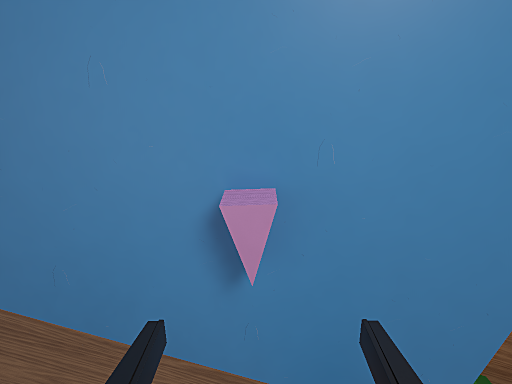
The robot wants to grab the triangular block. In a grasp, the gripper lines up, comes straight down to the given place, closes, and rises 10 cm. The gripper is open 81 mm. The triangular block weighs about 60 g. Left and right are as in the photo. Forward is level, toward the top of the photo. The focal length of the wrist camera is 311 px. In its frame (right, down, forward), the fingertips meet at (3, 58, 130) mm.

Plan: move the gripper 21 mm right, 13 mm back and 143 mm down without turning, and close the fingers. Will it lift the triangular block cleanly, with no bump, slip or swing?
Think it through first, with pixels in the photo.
Open fingertips: (238, 223) and (332, 222)
Their height above the table: 15 mm
Way in: a finger hits the triangular block at (234, 242).
Answer: No
